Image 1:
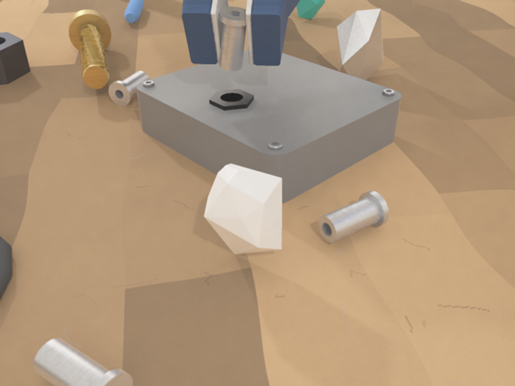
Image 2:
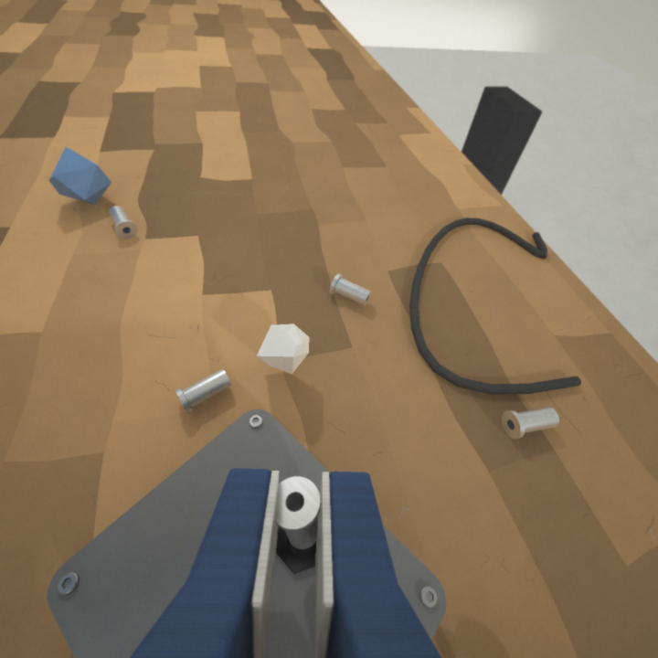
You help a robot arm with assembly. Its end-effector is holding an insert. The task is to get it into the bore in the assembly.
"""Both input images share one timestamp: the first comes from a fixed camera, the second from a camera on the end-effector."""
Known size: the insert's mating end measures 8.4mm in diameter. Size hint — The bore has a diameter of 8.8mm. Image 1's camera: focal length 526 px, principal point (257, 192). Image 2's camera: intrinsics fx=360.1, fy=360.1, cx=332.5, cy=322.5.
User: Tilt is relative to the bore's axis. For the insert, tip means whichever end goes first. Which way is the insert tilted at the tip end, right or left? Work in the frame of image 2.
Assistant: Right
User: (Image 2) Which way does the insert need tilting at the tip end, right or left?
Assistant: Left
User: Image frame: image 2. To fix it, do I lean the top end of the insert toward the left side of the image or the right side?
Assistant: Right side
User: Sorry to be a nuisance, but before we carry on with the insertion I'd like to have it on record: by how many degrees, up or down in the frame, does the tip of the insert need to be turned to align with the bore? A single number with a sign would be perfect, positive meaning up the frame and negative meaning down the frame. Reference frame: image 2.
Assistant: +8°
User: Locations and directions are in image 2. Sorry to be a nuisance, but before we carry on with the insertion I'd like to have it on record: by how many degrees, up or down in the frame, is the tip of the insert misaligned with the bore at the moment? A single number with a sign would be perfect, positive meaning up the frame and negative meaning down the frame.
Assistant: -8°
